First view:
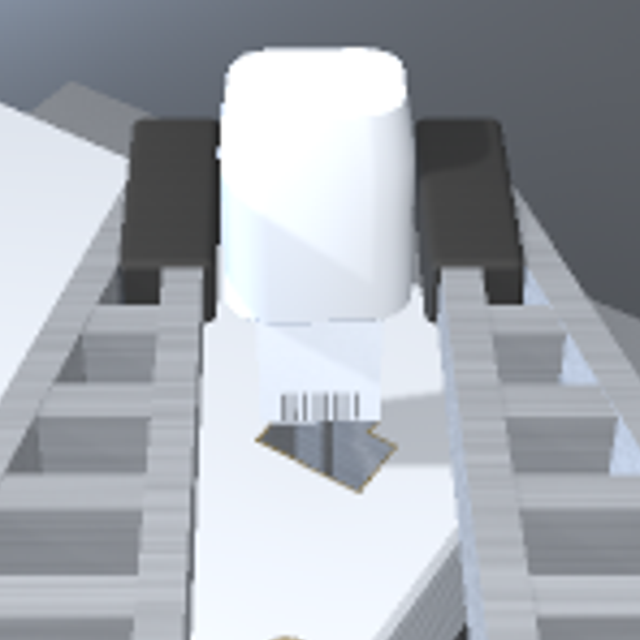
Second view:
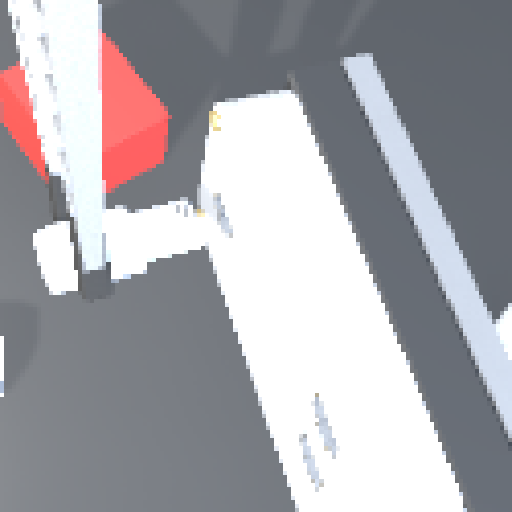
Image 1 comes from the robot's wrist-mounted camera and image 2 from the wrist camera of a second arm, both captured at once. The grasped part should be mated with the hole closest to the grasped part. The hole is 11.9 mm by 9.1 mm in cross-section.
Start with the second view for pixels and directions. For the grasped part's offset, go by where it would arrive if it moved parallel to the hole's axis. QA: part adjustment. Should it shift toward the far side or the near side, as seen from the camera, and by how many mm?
Far side, 1.0 mm
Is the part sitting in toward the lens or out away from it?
in
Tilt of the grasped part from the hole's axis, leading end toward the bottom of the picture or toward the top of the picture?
Up
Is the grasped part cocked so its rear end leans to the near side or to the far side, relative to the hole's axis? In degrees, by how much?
Far side, 1°
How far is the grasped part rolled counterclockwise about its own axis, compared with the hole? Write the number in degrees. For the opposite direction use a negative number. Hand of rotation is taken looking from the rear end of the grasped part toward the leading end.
34
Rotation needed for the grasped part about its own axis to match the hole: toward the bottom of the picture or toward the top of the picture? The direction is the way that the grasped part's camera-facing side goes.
Down
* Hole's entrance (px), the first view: x=326, y=443
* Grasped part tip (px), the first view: x=319, y=400
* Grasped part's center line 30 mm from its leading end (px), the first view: x=317, y=153
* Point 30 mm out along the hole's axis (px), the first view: x=330, y=220
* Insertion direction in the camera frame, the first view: [0.00, 0.80, 0.59]
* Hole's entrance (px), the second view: x=224, y=216
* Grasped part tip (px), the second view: x=195, y=221
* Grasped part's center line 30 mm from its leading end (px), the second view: x=74, y=254
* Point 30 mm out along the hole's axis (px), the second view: x=101, y=242
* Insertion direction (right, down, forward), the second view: [0.98, -0.19, 0.11]
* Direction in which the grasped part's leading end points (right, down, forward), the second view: [0.96, -0.25, 0.11]
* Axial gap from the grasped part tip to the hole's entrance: 7.1 mm
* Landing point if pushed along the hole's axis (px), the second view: x=224, y=215
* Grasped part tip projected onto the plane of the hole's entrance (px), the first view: x=319, y=448
